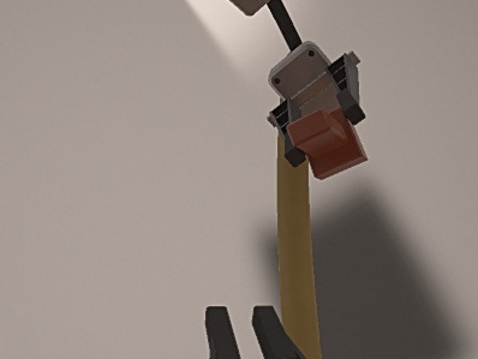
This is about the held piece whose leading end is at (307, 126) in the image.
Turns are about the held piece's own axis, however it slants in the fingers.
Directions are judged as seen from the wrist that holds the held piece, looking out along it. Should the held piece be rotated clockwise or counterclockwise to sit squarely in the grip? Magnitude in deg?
Clockwise, 10°
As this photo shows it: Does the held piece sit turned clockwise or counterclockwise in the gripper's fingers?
Clockwise
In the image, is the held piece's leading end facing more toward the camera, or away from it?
Toward
